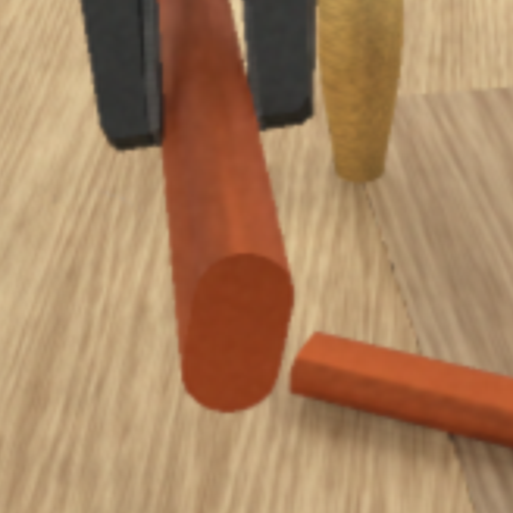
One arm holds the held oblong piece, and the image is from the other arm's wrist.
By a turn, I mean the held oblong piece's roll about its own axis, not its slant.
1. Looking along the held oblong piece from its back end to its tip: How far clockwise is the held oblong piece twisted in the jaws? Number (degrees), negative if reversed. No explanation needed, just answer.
-21
